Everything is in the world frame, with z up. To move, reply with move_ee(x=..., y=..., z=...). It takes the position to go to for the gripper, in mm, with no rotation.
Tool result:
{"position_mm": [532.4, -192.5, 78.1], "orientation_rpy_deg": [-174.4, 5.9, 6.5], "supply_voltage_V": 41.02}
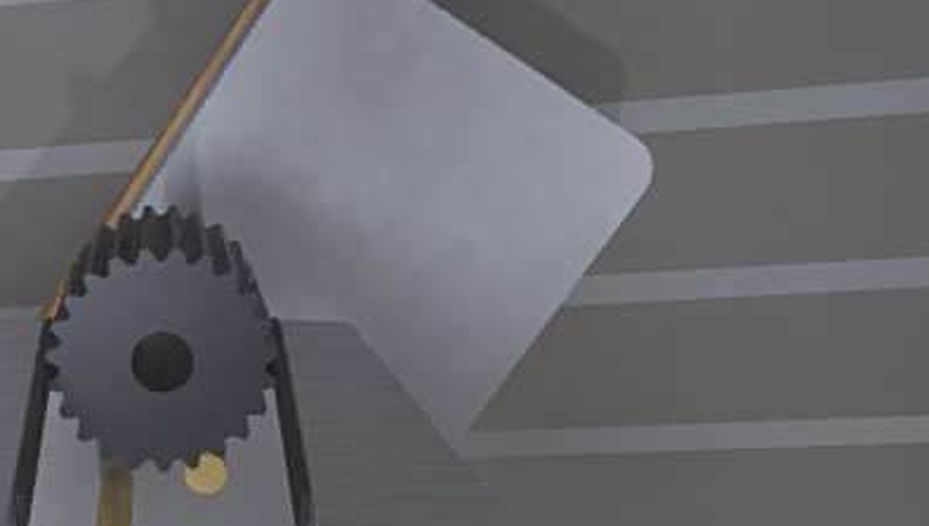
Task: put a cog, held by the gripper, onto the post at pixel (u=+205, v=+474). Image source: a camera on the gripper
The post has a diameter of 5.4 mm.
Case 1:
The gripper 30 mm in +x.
move_ee(x=562.4, y=-192.5, z=78.1)
